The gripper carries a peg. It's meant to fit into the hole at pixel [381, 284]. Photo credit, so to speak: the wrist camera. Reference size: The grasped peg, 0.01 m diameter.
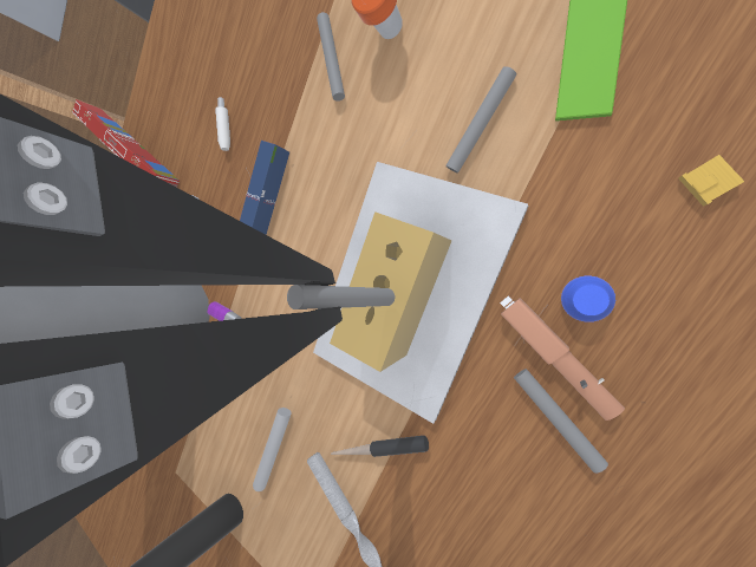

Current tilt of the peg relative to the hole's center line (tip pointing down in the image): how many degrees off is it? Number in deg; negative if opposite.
+4
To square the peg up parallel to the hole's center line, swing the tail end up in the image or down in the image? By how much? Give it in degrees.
Down, 4°
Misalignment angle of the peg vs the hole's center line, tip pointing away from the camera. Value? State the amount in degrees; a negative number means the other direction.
-10
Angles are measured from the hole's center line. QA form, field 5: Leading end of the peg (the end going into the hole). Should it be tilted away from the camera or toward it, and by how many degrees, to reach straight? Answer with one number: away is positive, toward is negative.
10°
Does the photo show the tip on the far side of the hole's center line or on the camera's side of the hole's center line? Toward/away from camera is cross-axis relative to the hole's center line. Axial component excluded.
Camera's side
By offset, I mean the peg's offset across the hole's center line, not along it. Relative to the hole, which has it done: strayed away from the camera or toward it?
toward
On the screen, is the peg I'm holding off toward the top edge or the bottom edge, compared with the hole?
bottom
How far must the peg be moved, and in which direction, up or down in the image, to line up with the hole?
7.9 mm up
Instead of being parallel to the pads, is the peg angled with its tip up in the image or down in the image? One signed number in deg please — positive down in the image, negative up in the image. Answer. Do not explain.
+4
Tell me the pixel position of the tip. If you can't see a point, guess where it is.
(387, 297)
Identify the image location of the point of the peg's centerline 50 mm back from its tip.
(325, 297)
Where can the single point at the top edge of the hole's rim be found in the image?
(380, 274)
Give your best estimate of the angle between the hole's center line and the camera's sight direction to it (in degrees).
24°
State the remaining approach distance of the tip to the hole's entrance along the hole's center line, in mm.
9.3 mm
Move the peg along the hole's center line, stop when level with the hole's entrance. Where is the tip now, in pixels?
(393, 296)
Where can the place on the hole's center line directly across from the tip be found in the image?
(374, 284)
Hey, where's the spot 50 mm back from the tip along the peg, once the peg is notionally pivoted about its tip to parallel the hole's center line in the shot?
(341, 303)
